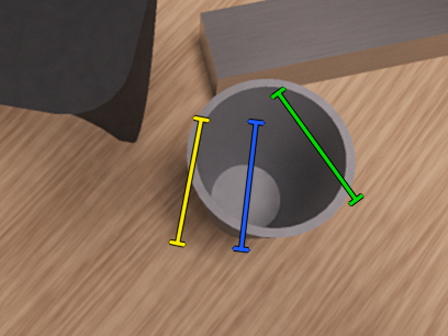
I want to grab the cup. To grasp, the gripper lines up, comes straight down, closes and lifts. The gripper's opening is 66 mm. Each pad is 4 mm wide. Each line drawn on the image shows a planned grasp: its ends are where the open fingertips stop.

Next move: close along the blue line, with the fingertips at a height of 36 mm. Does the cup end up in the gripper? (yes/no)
no
